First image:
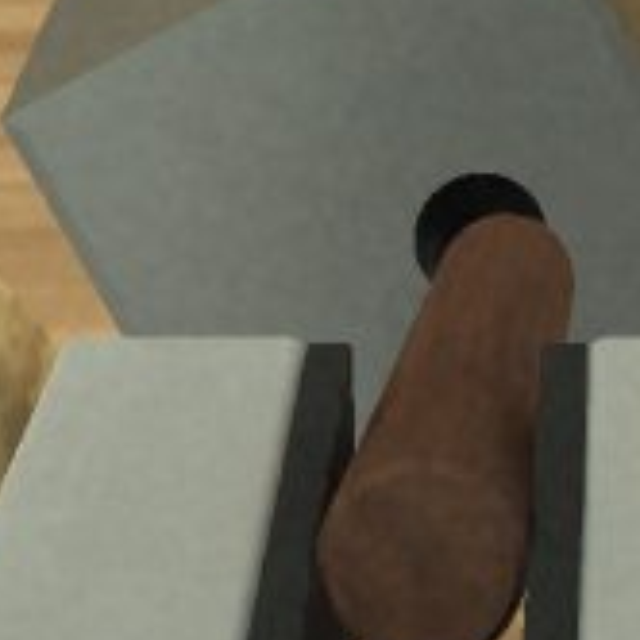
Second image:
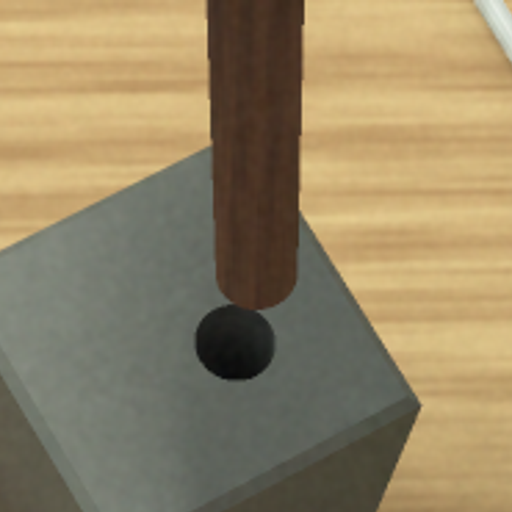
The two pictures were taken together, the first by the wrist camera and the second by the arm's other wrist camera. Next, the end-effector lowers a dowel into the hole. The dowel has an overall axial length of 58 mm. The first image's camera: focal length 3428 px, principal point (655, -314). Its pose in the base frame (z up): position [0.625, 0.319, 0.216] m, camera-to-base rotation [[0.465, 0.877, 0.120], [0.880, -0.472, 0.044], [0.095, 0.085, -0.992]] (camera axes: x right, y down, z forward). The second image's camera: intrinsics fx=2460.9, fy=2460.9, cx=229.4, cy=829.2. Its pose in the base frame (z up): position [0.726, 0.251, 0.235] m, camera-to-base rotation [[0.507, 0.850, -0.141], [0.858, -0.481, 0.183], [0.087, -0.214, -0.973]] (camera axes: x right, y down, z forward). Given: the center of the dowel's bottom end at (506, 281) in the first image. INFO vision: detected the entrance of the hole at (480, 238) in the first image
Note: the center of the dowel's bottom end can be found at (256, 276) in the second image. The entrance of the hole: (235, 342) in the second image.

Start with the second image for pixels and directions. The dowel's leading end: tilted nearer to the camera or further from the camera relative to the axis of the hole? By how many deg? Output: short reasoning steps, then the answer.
Leading end at (256, 276)
30 mm back along its center line: (255, 30)
If it were straight, that would be at (302, 76)
The difference has a component of 36.1 px further from the camera
At about 13.9 px/mm, that's 36.1 / 13.9 = 2.6 mm
Its rear end leans asin(2.6 / 30) = 5° that way, so its leading end points nearer to the camera
Answer: 5° nearer
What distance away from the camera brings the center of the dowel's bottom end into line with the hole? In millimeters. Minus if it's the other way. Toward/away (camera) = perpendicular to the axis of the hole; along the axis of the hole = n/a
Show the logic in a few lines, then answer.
The second image: leading end at (256, 276), hole at (235, 342)
The first image: leading end at (506, 281), hole at (480, 238)
Let g be the gap along the axis, d the offset away from the second image's camera, and s the offset to the right in the second image
s ≈ 0.5 mm
In the second image it looks 5.2 mm out along the axis: 0.41 g + 0.91 d = 5.2
In the first image it looks 2.1 mm out along the axis: 0.25 g - 0.88 d + 0.4 s = 2.1
Solving: g = 10.7 mm, d = 0.9 mm
Answer: -0.9
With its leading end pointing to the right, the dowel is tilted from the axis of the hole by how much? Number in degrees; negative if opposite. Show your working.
Leading end at (256, 276)
30 mm back along its center line: (255, 30)
If it were straight, that would be at (302, 76)
The difference has a component of 55.5 px to the left
At about 15.42 px/mm, that's 55.5 / 15.42 = 3.6 mm
Its rear end leans asin(3.6 / 30) = 7° that way, so its leading end points to the right
Answer: 7
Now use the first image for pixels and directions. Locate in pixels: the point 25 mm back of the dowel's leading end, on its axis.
(478, 374)
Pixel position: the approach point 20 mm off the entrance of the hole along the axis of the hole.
(501, 351)
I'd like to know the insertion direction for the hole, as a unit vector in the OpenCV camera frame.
[-0.09, -0.09, 0.99]
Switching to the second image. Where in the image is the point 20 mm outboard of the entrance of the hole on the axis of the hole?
(259, 231)
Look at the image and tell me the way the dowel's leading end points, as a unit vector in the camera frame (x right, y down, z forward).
[0.01, 0.32, 0.95]
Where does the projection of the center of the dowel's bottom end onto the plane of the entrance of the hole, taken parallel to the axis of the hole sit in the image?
(243, 334)
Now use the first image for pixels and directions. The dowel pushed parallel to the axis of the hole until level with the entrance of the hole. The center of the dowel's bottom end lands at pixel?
(495, 224)
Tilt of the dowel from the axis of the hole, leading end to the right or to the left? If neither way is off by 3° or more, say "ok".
Right
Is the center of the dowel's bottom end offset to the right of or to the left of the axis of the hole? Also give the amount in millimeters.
0.7 mm right
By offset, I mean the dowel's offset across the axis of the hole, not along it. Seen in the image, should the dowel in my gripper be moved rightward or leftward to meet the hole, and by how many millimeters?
Leftward, 0.7 mm
